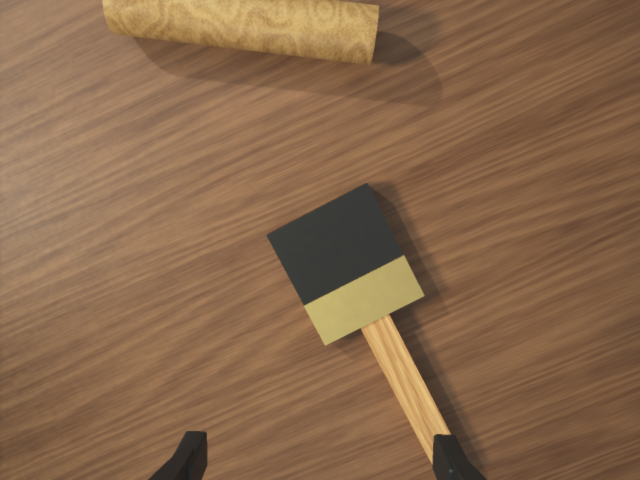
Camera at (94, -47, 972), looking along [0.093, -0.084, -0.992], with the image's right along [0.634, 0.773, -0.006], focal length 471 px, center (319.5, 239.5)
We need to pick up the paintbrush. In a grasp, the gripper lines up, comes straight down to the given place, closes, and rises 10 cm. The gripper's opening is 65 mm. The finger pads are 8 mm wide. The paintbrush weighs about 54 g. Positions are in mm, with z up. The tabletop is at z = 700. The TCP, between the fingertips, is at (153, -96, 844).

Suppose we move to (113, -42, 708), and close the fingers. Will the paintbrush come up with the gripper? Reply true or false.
false
